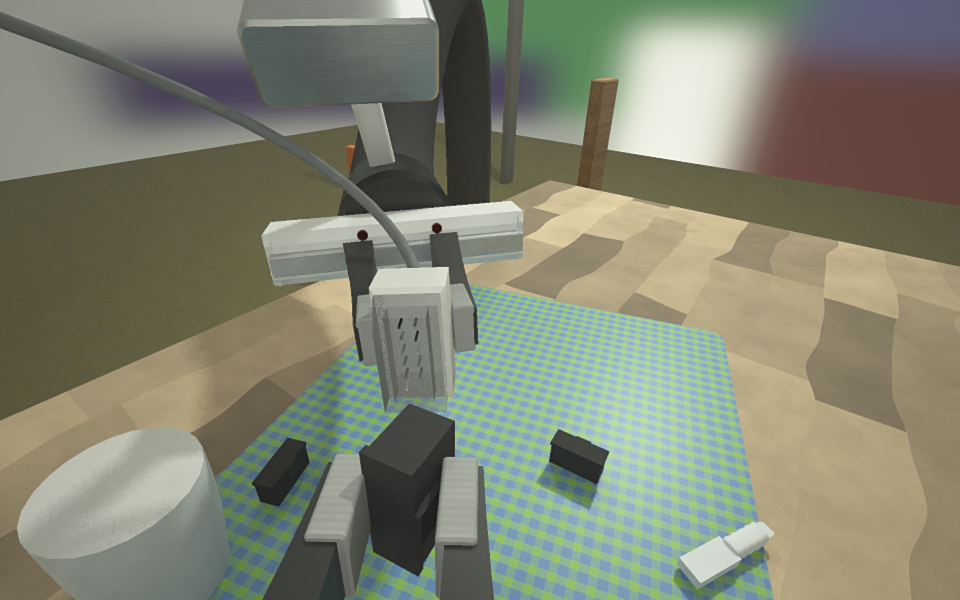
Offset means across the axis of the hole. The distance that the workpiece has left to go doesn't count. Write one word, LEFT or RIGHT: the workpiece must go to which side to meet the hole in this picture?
LEFT
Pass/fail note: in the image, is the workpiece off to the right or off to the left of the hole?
Off to the right
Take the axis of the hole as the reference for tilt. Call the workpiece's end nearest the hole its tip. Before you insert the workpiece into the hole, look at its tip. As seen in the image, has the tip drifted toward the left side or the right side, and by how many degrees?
The right side, 25 degrees
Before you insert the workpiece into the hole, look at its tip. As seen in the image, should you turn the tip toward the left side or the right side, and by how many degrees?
The left side, 25 degrees
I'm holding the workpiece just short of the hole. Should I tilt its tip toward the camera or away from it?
Away from the camera.
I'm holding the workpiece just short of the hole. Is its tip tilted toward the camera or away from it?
Toward the camera.
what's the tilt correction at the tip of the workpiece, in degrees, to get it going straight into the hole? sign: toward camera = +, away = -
-7°
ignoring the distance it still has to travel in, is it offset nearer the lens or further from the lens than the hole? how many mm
further from the lens, 1.5 mm
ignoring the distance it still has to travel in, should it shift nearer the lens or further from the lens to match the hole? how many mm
nearer the lens, 1.5 mm
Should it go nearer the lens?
Yes
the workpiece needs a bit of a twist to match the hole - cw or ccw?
ccw
